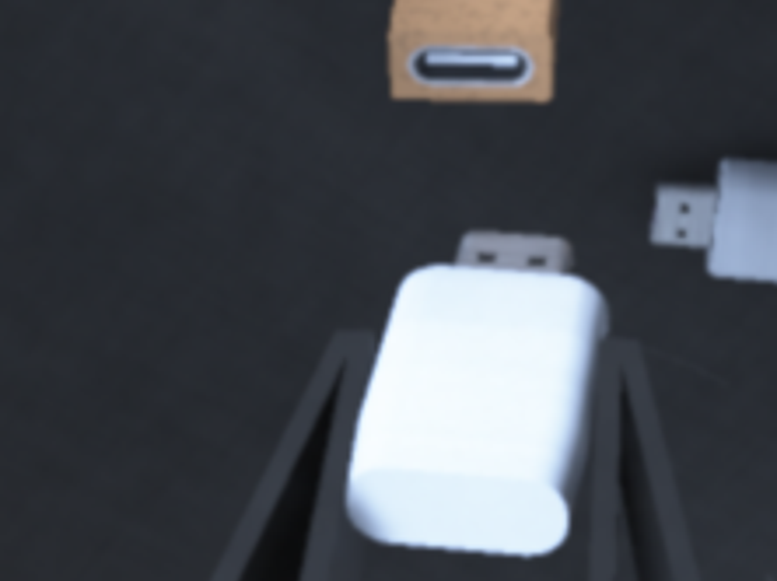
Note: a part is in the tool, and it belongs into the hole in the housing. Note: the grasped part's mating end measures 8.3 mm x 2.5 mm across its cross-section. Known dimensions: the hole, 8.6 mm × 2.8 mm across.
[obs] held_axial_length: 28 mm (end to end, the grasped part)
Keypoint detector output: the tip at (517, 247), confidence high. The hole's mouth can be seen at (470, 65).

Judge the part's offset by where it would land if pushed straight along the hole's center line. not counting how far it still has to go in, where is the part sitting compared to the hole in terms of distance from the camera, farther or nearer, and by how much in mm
farther, 10.0 mm
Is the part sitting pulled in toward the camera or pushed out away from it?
Pushed out away from the camera, 10.0 mm.
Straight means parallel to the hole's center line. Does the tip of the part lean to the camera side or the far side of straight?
It leans to the far side, by 6°.
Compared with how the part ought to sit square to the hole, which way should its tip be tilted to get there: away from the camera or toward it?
Toward it
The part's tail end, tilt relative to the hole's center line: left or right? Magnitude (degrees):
left, 5°
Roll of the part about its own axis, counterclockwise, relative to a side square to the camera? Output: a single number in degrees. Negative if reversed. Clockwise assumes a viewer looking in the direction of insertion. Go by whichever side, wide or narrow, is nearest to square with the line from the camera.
+11
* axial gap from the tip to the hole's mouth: 7.7 mm
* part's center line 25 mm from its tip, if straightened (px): (493, 515)
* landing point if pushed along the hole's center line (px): (524, 179)
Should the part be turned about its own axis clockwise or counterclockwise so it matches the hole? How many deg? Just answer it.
counterclockwise, 1°
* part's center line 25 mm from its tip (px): (463, 478)
